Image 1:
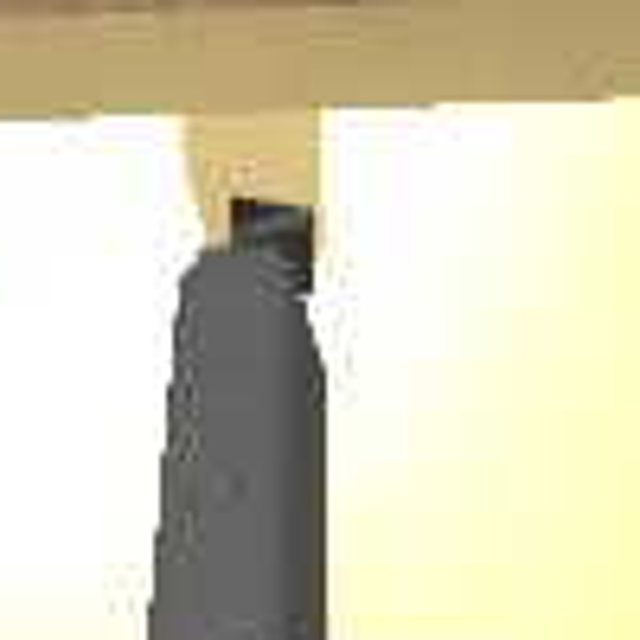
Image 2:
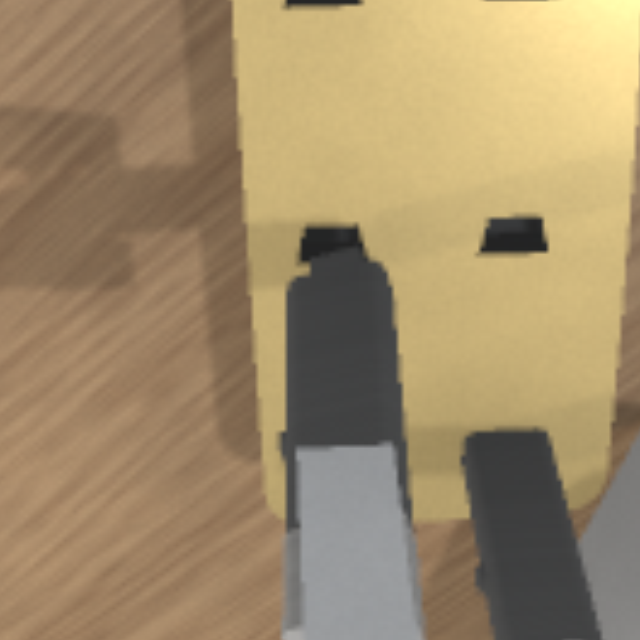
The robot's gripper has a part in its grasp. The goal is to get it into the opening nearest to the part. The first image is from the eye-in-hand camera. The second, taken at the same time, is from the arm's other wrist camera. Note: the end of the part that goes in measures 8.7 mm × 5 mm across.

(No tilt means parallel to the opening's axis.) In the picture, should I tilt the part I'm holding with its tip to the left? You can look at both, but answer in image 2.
Yes

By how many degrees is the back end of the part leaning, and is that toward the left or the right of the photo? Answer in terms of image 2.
2°, toward the left.

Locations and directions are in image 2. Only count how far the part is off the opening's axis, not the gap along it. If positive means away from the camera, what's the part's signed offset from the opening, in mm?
+1.3 mm

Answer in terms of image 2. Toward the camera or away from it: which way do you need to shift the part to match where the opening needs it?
Toward

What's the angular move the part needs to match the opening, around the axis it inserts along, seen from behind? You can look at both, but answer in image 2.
15 degrees clockwise

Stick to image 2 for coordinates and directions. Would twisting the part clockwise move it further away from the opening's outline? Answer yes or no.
No

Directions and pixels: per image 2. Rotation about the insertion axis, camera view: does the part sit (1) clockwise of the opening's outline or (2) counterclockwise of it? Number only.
2

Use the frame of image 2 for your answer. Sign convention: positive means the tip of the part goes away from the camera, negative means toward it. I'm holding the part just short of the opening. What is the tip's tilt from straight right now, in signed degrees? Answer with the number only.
-5
